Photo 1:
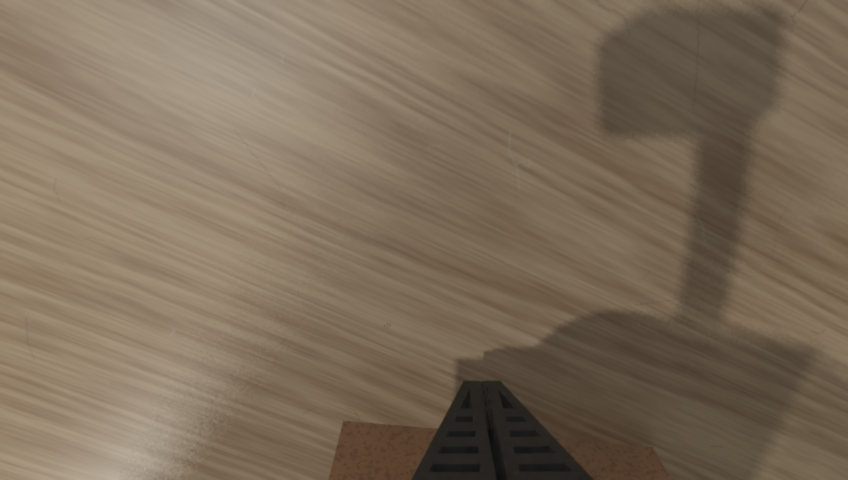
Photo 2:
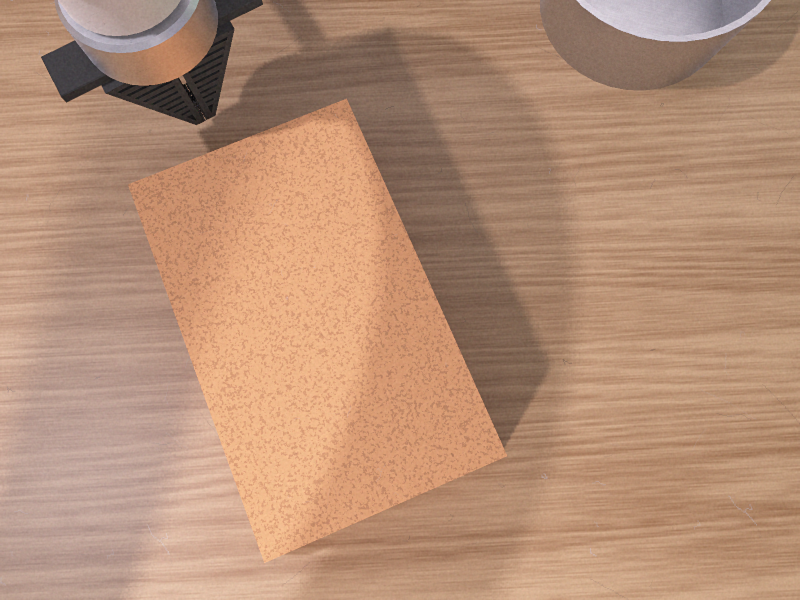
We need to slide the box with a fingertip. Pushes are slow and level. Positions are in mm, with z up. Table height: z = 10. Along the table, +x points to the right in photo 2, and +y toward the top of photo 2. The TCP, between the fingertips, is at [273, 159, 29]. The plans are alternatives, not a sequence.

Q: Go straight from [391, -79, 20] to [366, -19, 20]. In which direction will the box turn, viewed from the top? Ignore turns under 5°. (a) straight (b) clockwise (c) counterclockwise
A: a

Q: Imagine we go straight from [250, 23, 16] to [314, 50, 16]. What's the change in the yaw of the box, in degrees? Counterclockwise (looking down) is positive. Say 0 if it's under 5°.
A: -11

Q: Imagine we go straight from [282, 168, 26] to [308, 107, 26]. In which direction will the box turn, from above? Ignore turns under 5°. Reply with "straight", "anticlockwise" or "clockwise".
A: straight

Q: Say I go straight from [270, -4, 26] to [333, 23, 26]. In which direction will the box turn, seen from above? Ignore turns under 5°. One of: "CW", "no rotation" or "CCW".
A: CCW

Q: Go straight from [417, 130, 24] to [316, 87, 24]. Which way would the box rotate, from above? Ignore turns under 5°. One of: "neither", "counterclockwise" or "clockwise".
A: counterclockwise

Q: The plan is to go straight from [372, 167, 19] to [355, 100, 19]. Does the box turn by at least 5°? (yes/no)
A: yes

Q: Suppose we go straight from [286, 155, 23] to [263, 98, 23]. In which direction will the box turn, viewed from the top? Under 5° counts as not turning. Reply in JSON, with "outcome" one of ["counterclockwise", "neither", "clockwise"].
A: {"outcome": "counterclockwise"}

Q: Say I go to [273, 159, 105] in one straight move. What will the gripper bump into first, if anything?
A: Nothing

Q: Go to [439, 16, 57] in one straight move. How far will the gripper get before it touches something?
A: About 28 mm
